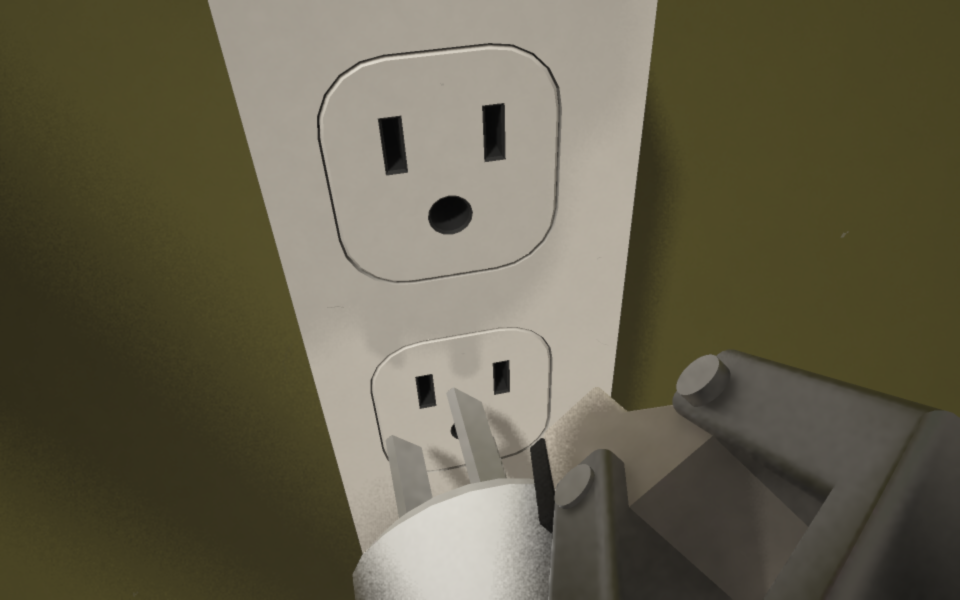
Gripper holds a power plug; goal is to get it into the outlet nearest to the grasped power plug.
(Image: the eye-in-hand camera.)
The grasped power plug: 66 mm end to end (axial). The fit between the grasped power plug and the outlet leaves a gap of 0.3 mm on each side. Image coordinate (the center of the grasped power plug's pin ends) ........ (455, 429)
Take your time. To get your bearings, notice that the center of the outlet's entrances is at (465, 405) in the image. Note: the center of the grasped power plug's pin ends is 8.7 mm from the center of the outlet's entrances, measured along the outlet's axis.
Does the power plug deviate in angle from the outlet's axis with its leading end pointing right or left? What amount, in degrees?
1 degree left
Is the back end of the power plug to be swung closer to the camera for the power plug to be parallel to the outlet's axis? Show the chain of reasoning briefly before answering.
If it were straight, the power plug would be seen about 50° from end-on
It's seen about 56° from end-on
Its back end leans 56 - 50 = 6° farther from the camera, so its leading end points closer to the camera
So: Yes
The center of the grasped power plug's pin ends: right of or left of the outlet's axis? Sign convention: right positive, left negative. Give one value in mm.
-2.5
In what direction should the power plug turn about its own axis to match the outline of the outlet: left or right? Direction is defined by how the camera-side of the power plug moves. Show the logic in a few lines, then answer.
Across its leading end, its midline runs from (423, 453) to (489, 404)
Matched to the outlet, that would run from (410, 439) to (499, 419)
So it's rolled about 40° left
So: Right
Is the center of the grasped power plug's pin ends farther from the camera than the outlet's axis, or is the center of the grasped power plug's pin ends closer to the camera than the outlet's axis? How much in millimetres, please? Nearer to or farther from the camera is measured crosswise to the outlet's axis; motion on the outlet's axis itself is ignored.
5.1 mm closer
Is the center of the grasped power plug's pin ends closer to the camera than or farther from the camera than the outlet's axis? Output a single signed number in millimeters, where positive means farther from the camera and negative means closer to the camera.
-5.1
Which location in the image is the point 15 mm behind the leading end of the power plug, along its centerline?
(479, 517)
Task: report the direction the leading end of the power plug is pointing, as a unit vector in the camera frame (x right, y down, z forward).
[-0.25, -0.66, 0.70]
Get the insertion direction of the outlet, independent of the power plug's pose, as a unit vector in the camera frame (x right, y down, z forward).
[-0.21, -0.60, 0.77]
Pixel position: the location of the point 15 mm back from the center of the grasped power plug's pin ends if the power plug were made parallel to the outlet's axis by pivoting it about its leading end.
(475, 512)
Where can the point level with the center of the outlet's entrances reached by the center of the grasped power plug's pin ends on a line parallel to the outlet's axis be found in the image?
(446, 389)
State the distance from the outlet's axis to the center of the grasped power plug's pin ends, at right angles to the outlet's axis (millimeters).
5.7
